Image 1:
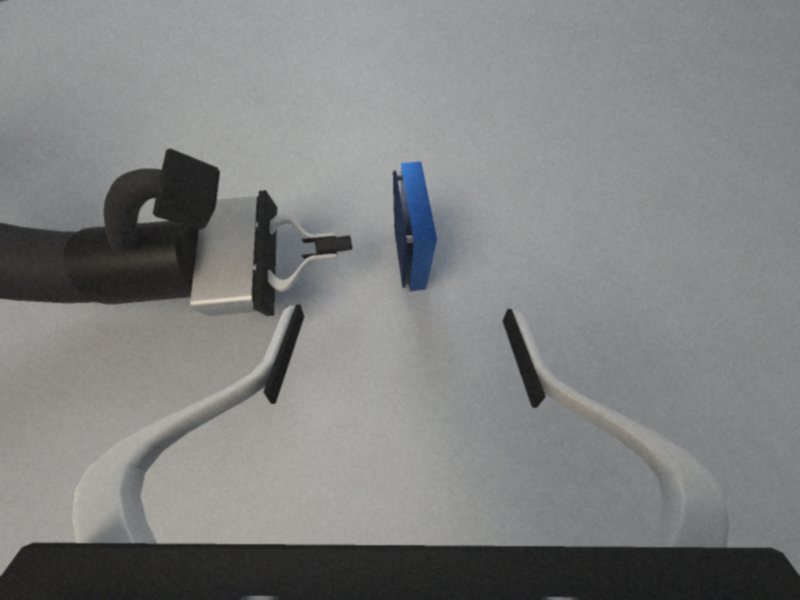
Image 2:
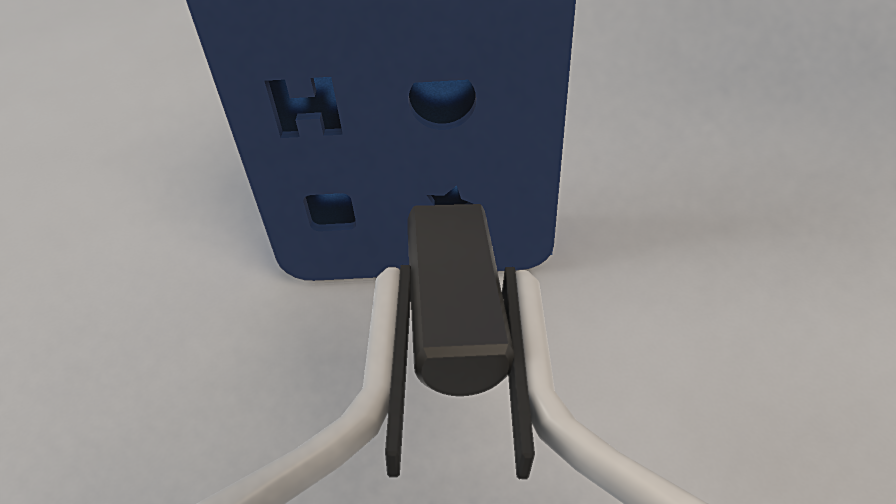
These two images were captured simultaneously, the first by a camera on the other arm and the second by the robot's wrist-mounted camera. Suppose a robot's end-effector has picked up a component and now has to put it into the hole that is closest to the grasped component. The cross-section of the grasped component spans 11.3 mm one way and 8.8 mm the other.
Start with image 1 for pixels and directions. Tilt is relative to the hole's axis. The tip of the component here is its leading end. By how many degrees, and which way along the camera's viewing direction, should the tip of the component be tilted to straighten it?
3° toward the camera
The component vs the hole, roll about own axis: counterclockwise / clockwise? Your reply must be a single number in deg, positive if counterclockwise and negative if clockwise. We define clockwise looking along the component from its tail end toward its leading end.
-5
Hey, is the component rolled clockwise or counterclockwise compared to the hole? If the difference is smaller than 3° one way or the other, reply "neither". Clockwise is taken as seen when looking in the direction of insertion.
clockwise
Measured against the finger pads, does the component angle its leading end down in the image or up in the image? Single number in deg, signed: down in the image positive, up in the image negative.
-5
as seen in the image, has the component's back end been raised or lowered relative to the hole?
it's been lowered.
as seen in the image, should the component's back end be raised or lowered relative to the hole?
it should be raised.
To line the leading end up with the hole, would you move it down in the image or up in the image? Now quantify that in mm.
down, 1 mm
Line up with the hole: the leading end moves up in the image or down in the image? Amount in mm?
down, 1 mm
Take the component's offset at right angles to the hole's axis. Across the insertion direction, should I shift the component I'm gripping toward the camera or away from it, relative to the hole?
I should shift it away from the camera.
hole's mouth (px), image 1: (399, 238)
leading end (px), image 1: (351, 242)
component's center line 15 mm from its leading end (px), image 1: (331, 245)
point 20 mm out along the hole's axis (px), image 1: (373, 241)
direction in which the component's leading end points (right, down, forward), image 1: [0.98, -0.16, 0.10]
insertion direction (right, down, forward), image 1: [0.99, -0.11, 0.05]
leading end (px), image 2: (446, 219)
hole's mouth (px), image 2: (442, 100)
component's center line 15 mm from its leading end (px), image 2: (455, 294)
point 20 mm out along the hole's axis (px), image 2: (443, 161)
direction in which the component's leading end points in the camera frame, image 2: [-0.08, -0.66, 0.75]
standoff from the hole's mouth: 37 mm
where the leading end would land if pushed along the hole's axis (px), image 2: (443, 92)
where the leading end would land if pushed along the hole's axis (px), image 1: (399, 237)
